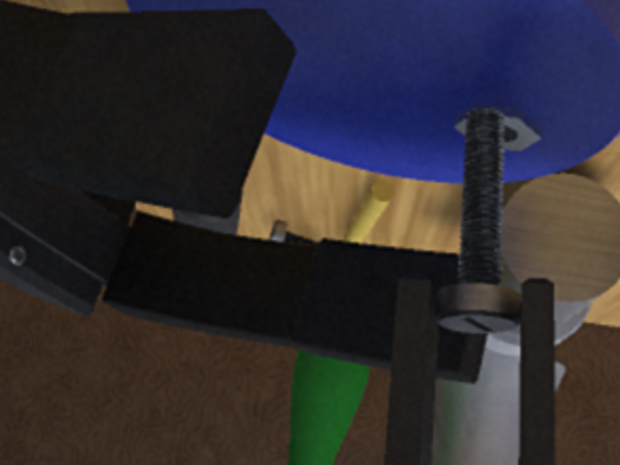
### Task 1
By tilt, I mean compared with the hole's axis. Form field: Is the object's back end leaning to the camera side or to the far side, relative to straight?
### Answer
The back end leans 2.8° to the camera side.
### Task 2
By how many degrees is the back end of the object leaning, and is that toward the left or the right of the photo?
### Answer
7.6°, toward the right.
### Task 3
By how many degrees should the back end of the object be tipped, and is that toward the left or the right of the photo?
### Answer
7.6°, toward the left.
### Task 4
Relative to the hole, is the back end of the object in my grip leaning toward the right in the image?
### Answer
Yes
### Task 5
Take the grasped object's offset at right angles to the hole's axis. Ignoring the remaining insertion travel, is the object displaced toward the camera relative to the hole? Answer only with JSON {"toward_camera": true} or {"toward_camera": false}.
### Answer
{"toward_camera": true}
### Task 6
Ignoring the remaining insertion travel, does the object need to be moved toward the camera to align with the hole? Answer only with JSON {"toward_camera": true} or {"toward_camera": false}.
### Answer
{"toward_camera": false}
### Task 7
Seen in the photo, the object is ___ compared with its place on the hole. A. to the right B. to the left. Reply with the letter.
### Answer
B
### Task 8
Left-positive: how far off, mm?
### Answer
2.3 mm
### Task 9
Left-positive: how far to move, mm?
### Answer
-2.3 mm
